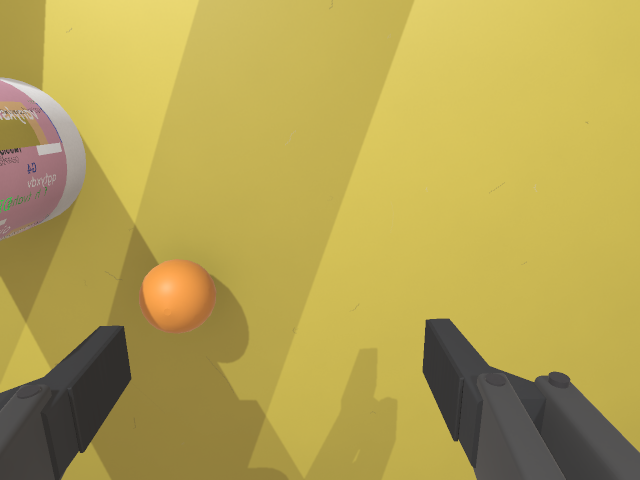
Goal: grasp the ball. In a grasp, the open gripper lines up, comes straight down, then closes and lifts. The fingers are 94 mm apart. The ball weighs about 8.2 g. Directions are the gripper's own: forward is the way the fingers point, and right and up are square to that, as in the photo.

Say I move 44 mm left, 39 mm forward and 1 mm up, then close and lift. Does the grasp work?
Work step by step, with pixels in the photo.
Open fingertips: [53, 300] and [290, 295]
Their height above the table: 17 mm
Way in: clear.
The fingers overlap it by 13 mm from their tips.
Width at the pads: 28 mm
Once gripped, the pads press on it about 10° from head-on.
Weight: about 8.2 g
Center of mass: [178, 295], 0 mm horizontally from the middle of where it's gripped
The pads can hold that.
Answer: Yes

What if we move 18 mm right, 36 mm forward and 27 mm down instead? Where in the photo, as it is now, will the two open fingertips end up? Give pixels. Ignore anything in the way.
[213, 363] and [439, 358]
